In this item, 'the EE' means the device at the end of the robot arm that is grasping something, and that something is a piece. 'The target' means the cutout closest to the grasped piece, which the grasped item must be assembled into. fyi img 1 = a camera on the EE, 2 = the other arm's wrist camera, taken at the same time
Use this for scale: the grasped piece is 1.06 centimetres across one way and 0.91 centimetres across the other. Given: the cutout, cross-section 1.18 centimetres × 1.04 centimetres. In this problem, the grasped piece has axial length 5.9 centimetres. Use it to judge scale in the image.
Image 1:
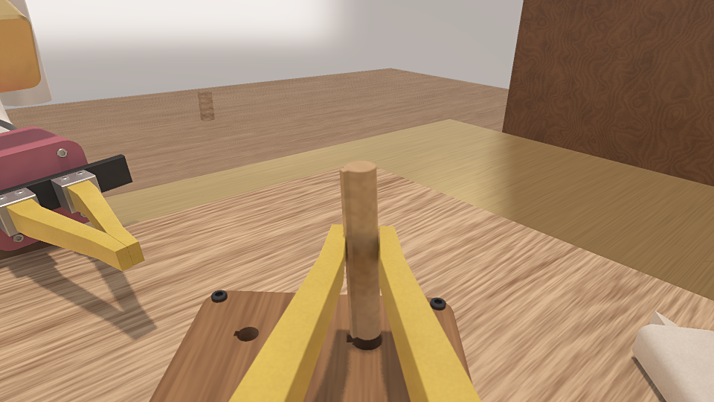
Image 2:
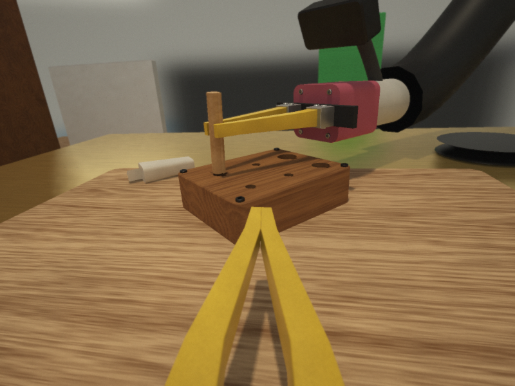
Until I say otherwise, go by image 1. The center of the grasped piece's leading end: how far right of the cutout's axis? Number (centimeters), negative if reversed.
+0.02

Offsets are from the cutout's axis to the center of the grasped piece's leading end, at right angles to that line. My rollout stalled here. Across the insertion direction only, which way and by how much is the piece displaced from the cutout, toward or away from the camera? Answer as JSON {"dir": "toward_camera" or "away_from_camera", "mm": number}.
{"dir": "away_from_camera", "mm": 1.6}

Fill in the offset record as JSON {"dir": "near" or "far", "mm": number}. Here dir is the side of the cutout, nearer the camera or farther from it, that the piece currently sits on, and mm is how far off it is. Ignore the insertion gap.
{"dir": "far", "mm": 1.6}

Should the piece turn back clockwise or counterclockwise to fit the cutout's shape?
clockwise

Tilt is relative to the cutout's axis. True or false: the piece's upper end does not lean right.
true

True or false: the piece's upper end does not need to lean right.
false

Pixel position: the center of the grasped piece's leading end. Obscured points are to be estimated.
(367,330)

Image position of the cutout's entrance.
(366,338)

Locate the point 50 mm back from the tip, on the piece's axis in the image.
(361,195)

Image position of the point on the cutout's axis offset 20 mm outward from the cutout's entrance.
(368,289)

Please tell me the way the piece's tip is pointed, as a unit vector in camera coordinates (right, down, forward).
[0.04, 0.91, 0.42]

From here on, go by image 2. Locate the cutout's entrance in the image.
(220,173)

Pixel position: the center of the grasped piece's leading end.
(218,172)

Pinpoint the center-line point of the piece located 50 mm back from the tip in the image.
(213,105)

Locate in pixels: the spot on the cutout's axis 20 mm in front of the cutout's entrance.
(217,148)

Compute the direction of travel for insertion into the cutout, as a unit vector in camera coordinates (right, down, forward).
[0.05, 0.93, 0.37]

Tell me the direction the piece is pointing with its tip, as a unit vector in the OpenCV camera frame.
[0.01, 0.91, 0.42]

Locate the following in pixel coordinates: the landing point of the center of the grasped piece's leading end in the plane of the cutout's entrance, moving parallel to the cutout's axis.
(218,174)

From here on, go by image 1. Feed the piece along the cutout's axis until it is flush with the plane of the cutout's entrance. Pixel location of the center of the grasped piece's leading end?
(367,335)
